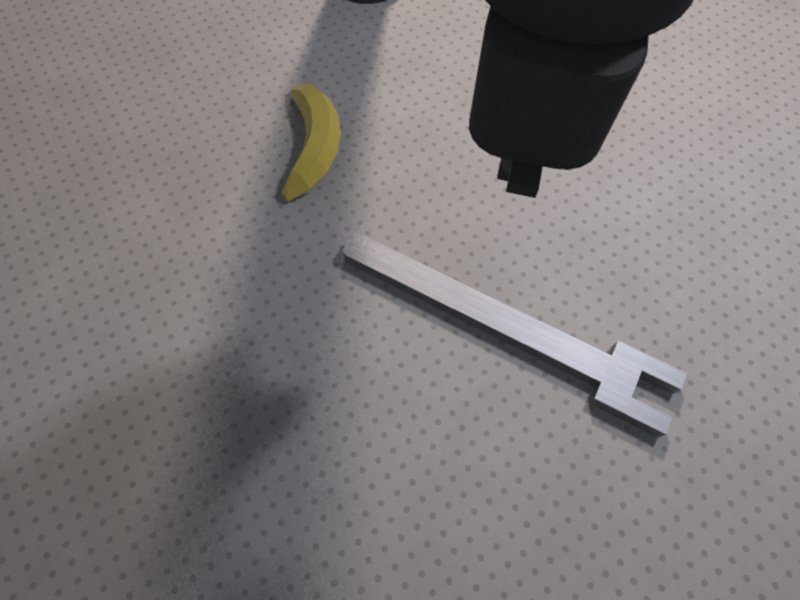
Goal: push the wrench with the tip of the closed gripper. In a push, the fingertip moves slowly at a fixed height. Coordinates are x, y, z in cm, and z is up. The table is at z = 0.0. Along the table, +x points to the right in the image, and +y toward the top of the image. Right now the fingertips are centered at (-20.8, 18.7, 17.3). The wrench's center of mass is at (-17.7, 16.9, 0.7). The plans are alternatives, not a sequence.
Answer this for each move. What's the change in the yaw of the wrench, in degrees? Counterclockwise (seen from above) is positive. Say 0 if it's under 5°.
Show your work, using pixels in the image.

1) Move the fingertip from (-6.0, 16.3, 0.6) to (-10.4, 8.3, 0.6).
Center of mass: (514, 327)
Path: (671, 336) to (631, 445)
Looking along the push, its line passes 10.5 cm left of the center of mass.
Pushing on the left turns it clockwise.
Answer: -26

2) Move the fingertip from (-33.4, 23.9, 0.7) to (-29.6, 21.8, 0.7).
Center of mass: (514, 327)
Path: (312, 246) to (358, 269)
Looking along the push, its line passes 1.5 cm right of the center of mass.
The fingertip meets that side 63° from head-on, so it slides along it, and the force ends up near the center of mass.
Answer: 0

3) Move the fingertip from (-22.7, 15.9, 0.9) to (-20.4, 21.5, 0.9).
Center of mass: (514, 327)
Path: (448, 339) to (475, 271)
Looking along the push, its line passes 4.3 cm left of the center of mass.
Pushing on the left turns it clockwise.
Answer: -22

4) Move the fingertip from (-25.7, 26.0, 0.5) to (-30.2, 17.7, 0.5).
Center of mass: (514, 327)
Path: (407, 226) to (348, 318)
Looking along the push, its line passes 11.4 cm right of the center of mass.
Pushing on the right turns it counterclockwise.
Answer: 25

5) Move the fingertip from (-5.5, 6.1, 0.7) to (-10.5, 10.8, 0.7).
Center of mass: (514, 327)
Path: (710, 478) to (623, 408)
Looking along the push, its line passes 0.4 cm right of the center of mass.
That leaves almost no lever to turn it.
Answer: 0
